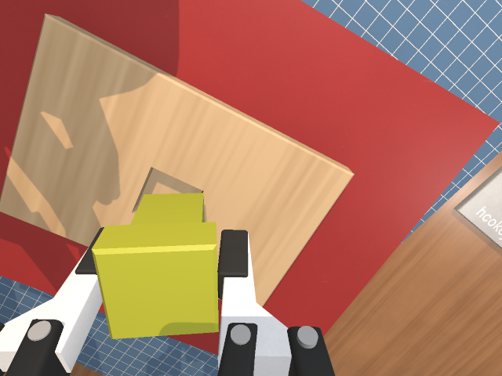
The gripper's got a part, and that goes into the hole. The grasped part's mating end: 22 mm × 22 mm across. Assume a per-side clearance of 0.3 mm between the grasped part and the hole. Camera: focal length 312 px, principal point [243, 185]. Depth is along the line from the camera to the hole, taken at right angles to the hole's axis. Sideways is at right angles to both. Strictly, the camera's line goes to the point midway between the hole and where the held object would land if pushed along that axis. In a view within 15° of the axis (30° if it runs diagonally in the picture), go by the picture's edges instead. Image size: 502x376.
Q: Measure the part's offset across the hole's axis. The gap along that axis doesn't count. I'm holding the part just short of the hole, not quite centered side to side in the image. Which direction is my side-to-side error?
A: Rightward.
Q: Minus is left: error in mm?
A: 6.0 mm
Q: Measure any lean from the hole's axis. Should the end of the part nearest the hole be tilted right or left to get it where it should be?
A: right
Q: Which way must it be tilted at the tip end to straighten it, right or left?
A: right
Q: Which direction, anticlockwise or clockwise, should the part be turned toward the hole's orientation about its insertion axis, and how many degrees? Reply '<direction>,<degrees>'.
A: clockwise,26
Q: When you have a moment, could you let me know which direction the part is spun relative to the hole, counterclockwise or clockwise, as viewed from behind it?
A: Counterclockwise
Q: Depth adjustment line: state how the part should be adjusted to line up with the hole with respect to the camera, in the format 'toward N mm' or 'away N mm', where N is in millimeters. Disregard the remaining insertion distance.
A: toward 0.9 mm
